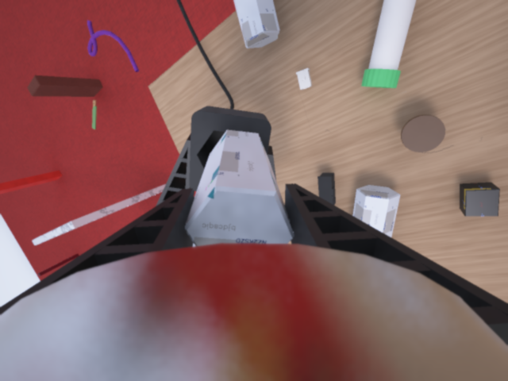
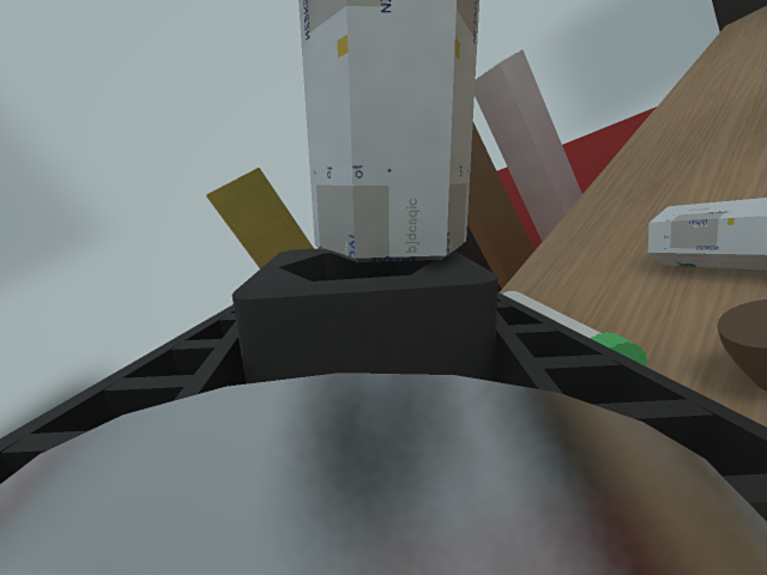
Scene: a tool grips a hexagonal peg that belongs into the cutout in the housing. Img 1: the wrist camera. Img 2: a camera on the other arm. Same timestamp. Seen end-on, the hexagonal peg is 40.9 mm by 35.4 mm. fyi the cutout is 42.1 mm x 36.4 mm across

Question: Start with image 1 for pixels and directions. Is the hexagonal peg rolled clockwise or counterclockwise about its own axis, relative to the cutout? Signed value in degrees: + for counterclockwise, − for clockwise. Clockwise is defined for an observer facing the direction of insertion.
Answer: 0
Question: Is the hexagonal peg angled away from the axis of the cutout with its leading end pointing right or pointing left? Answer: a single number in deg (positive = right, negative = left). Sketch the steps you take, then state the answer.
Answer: Leading end at (239, 156)
50 mm back along its center line: (240, 187)
If it were straight, that would be at (237, 184)
The difference has a component of 3.5 px right
At about 1.99 px/mm, that's 3.5 / 1.99 = 1.8 mm
Its tail end leans asin(1.8 / 50) = 2° that way, so its leading end points left
Final answer: -2
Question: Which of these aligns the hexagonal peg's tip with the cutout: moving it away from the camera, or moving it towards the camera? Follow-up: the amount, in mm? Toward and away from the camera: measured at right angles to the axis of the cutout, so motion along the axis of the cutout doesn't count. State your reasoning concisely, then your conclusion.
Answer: Image 1: leading end at (239, 156), cutout at (226, 158)
Image 2: leading end at (391, 247), cutout at (359, 262)
Let g be the gap along the axis, d the offset away from image 1's camera, and s the offset to the right in image 1
s ≈ 8.6 mm
In image 1 it looks -3.5 mm out along the axis: 0.29 g + 0.95 d - 0.08 s = -3.5
In image 2 it looks 3.5 mm out along the axis: 0.98 g - 0.19 d - 0.01 s = 3.5
Solving: g = 2.9 mm, d = -3.8 mm
Final answer: away, 3.8 mm
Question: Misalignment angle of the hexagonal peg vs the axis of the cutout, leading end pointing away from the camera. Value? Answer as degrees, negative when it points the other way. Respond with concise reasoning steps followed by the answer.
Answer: Leading end at (239, 156)
50 mm back along its center line: (240, 187)
If it were straight, that would be at (237, 184)
The difference has a component of 3.2 px away from the camera
At about 1.84 px/mm, that's 3.2 / 1.84 = 1.7 mm
Its tail end leans asin(1.7 / 50) = 2° that way, so its leading end points towards the camera
Final answer: -2
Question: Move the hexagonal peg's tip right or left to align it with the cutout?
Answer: left
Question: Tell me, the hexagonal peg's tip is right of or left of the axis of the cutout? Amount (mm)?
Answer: right, 8.6 mm
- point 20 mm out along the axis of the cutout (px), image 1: (224, 167)
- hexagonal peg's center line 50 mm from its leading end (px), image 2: (391, 32)
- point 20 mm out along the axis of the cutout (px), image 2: (354, 182)
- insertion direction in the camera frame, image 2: [0.05, 0.96, 0.26]
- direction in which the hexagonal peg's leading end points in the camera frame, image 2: [0.01, 0.96, 0.29]
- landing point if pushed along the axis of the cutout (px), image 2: (392, 258)
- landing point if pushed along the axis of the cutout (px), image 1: (240, 155)
